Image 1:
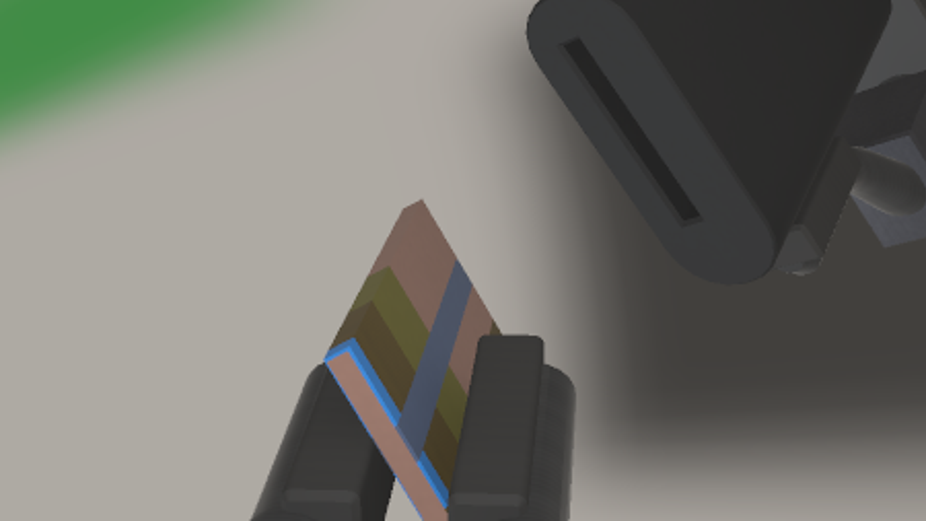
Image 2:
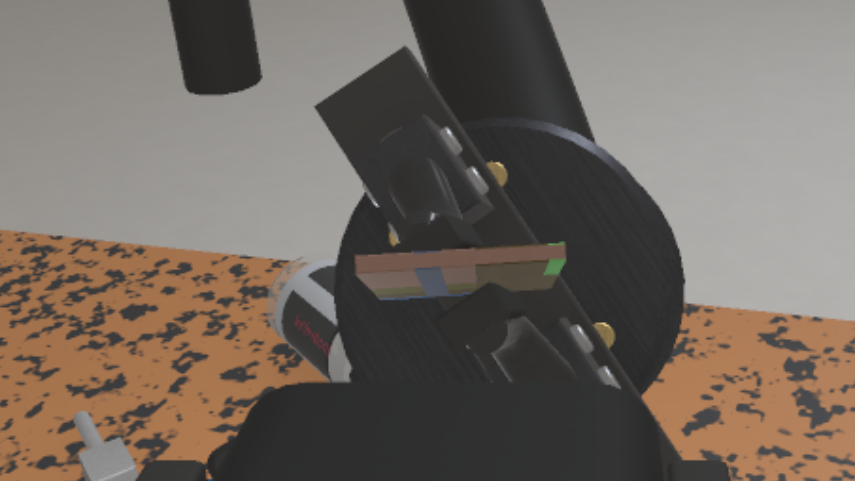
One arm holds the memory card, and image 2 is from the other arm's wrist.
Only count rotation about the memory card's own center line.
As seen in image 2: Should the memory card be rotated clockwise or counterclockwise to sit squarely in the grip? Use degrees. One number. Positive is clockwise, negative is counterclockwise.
-30

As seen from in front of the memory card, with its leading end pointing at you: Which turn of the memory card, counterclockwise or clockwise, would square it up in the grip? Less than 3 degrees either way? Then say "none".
Counterclockwise
